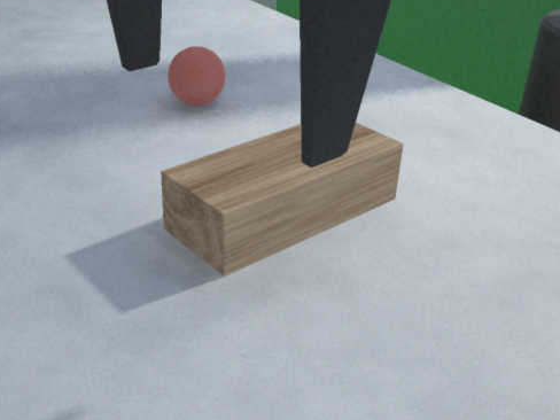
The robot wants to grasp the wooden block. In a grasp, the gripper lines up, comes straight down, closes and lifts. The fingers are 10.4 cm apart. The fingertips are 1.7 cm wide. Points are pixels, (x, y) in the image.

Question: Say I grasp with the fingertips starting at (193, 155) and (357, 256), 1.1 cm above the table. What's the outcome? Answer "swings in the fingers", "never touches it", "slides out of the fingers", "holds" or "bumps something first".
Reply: holds
